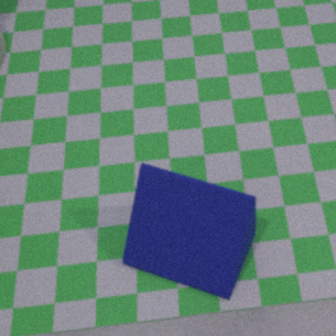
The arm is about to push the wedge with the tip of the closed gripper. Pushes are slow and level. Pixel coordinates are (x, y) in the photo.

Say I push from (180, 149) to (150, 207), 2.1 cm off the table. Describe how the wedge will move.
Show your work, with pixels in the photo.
In the photo, it goes mostly down.
The center of mass is at (191, 228). Projected to the push's height, it's at (189, 219).
The push's line passes left of the center of mass.
Pushing down, left of the center of mass, turns it counterclockwise.
Answer: It slides, and turns counterclockwise by about 30° (seen from above).
